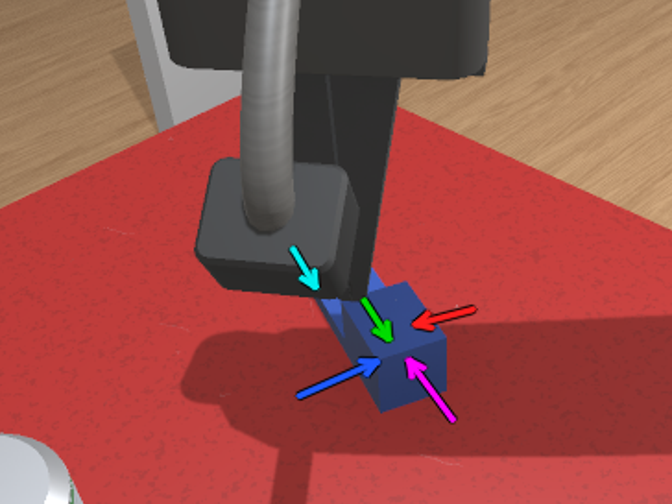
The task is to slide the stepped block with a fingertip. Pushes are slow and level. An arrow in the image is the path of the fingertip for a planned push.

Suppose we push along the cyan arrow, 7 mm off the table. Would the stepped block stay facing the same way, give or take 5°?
Yes.
